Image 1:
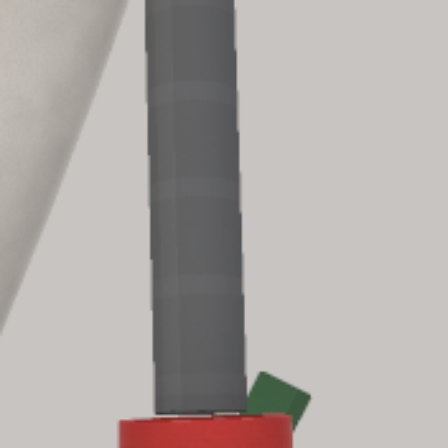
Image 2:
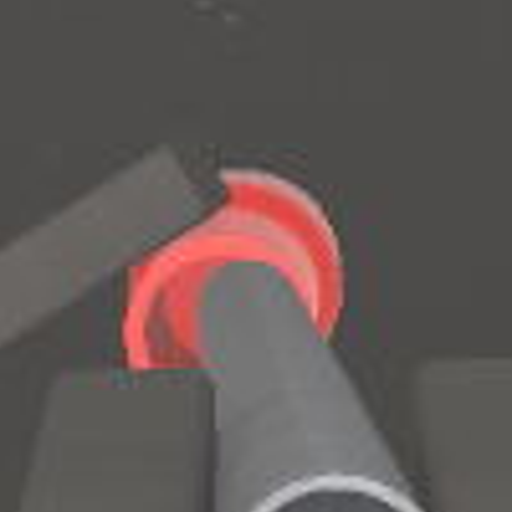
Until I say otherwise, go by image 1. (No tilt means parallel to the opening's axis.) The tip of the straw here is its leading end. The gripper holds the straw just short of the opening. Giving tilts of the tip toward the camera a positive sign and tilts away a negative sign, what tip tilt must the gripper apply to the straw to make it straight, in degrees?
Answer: -4°
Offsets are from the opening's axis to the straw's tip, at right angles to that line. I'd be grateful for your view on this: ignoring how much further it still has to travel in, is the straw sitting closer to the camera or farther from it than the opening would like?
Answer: farther
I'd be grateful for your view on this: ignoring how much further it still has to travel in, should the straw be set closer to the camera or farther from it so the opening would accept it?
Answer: closer
